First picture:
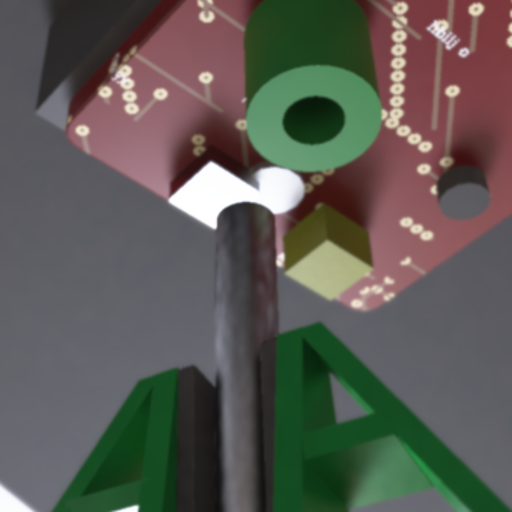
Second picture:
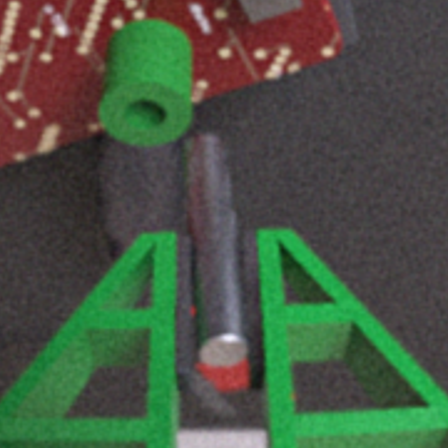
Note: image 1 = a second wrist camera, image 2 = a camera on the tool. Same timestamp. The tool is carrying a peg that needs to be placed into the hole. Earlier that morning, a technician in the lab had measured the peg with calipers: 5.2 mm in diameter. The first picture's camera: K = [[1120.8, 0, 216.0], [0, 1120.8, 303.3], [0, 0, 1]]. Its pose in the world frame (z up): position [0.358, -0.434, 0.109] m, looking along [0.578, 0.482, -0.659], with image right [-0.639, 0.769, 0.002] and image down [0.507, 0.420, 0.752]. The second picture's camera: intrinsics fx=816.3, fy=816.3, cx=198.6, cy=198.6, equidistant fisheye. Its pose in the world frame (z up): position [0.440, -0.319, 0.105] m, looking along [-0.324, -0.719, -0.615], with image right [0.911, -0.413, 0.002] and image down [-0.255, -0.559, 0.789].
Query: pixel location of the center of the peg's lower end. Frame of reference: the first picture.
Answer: [245, 217]

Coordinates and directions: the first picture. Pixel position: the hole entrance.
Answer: [313, 120]

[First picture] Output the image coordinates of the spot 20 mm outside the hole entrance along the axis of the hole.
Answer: [329, 288]

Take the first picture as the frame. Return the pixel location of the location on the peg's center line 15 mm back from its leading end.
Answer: [247, 366]

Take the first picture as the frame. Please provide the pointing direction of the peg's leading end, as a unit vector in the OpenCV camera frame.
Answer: [0.00, -0.83, 0.55]

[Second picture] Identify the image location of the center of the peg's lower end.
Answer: [203, 149]

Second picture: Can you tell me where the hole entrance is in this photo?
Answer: [145, 114]

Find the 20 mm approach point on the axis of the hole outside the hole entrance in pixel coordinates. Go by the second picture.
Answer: [138, 241]

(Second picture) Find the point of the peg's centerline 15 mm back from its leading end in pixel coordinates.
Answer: [212, 240]

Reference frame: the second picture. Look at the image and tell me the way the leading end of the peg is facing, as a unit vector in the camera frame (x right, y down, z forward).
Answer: [-0.06, -0.71, 0.70]

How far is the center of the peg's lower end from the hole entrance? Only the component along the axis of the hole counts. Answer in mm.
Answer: 7 mm

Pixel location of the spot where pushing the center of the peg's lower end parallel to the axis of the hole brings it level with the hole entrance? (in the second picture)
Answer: [203, 106]

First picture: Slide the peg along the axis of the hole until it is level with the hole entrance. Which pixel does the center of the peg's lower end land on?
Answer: [244, 161]

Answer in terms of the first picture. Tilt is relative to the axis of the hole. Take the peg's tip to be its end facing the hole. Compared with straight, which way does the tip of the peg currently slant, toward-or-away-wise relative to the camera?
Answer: Toward the camera

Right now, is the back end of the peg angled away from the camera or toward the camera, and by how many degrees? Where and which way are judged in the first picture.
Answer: Away from the camera, 7 degrees

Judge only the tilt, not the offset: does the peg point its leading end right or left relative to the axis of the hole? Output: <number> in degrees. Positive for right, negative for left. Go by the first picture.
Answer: 1

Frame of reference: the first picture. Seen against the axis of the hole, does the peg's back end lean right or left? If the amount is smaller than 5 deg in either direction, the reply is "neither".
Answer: neither

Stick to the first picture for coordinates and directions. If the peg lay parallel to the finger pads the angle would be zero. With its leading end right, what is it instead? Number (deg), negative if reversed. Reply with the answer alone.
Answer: 3

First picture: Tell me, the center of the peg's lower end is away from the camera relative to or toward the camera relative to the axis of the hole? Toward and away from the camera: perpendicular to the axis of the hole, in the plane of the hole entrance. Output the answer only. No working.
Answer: away
